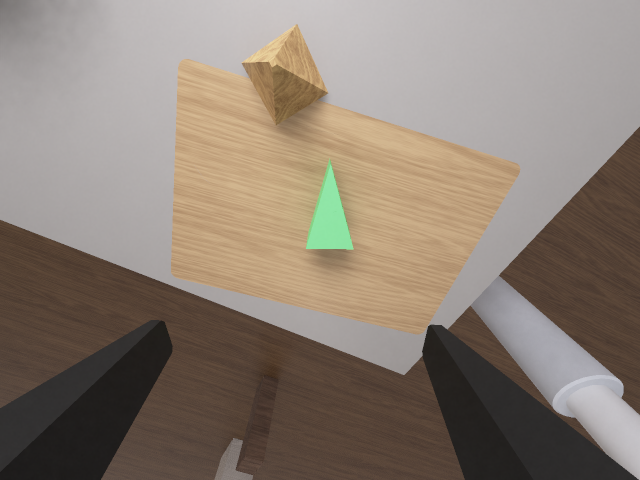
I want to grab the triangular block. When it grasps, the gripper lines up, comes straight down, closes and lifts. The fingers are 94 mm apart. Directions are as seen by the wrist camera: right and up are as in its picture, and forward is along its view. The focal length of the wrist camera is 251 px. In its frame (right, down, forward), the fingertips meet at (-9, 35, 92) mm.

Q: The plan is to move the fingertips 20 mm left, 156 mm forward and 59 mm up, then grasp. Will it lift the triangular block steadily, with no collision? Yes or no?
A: No

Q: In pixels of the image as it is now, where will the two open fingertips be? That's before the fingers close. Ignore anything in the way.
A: (243, 215) and (338, 216)

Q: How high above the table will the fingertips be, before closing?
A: 18 mm
